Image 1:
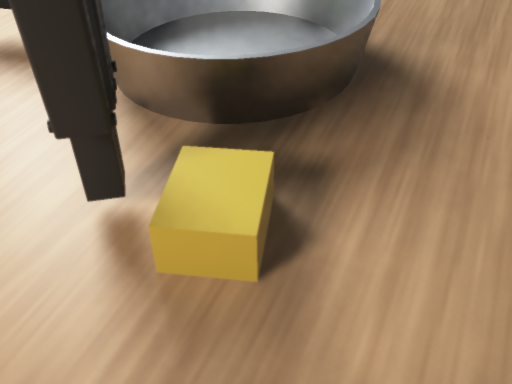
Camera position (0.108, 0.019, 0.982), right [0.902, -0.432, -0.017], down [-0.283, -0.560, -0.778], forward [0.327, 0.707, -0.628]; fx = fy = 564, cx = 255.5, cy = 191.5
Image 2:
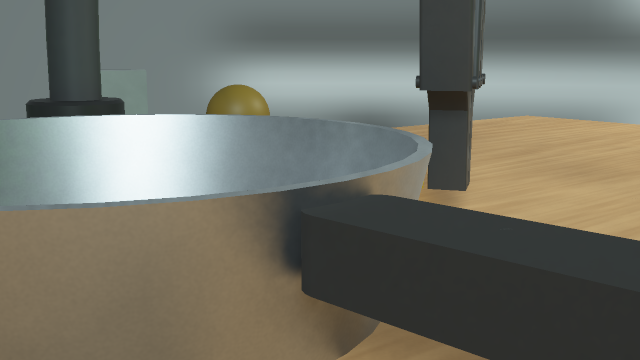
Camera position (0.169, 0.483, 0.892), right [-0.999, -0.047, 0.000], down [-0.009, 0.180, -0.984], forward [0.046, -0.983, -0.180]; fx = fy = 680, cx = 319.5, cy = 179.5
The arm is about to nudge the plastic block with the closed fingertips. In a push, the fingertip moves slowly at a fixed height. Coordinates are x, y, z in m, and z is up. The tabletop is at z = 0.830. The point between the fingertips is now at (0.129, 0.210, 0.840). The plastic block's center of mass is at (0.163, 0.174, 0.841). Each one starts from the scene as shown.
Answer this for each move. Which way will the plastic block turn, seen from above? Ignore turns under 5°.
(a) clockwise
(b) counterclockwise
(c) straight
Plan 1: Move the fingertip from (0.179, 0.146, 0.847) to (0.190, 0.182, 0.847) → b
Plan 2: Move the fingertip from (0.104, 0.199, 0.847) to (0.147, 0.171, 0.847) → b
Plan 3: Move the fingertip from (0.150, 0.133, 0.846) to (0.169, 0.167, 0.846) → b
